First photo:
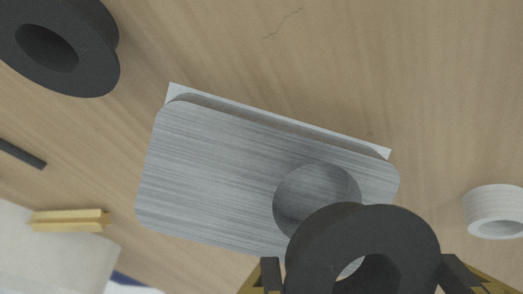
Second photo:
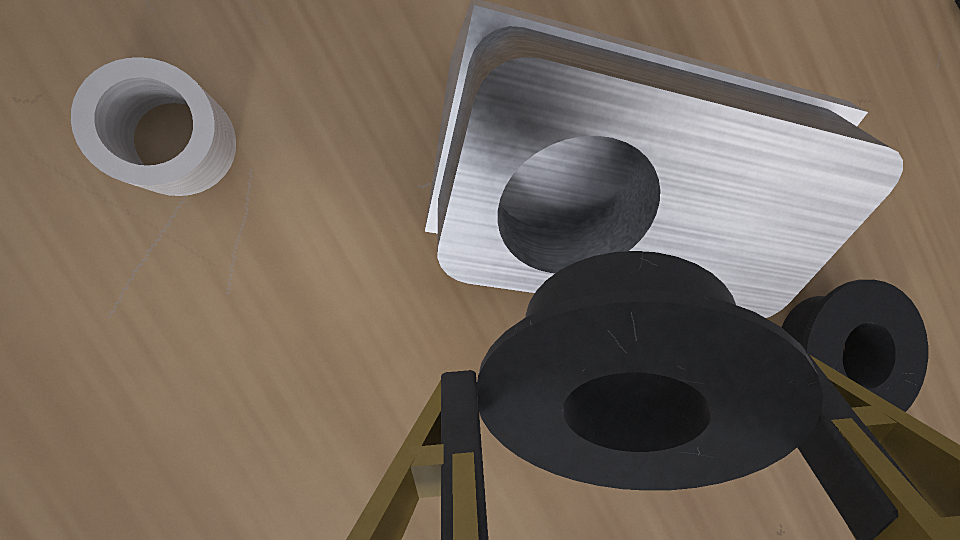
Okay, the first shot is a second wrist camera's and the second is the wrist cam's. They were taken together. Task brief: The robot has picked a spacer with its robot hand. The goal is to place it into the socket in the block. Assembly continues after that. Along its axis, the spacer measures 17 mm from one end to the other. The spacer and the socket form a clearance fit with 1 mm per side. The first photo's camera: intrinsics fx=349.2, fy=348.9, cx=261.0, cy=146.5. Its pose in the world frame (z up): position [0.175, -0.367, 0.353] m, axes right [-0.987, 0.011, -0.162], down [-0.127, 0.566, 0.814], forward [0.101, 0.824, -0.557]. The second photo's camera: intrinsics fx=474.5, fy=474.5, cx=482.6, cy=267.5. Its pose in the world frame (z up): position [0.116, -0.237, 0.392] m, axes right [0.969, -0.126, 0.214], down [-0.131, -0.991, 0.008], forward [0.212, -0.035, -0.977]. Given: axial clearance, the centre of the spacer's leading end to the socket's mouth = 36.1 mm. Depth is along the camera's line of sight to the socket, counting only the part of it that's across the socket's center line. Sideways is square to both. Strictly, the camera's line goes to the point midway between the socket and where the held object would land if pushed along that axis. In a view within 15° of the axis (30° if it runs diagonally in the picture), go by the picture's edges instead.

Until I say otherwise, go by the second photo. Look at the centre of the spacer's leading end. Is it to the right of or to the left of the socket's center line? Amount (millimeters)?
Right, 0.1 mm

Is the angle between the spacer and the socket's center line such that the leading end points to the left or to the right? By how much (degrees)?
Right, 12 degrees

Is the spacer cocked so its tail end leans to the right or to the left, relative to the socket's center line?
Left

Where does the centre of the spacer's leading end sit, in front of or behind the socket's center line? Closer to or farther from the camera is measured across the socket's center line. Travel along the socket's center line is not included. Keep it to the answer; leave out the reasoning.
Behind

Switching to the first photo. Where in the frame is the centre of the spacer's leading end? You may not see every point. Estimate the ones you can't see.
[337, 253]

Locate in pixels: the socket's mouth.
[317, 205]

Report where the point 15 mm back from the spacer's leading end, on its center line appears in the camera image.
[362, 282]

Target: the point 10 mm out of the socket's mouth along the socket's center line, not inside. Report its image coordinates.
[322, 217]

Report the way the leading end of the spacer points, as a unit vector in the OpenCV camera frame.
[-0.27, -0.27, 0.92]

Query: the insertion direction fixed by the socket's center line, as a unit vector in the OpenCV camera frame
[-0.04, -0.29, 0.96]

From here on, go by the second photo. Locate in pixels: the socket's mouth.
[578, 212]

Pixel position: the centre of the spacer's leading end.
[626, 329]

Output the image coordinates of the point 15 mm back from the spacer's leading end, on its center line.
[633, 402]

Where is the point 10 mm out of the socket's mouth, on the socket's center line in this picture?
[588, 237]

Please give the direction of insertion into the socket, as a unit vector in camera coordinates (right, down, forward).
[-0.07, -0.65, 0.76]

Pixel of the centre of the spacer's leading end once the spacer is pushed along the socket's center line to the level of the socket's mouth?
[580, 216]

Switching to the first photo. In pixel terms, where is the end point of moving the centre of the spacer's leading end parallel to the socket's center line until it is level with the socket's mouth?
[316, 203]
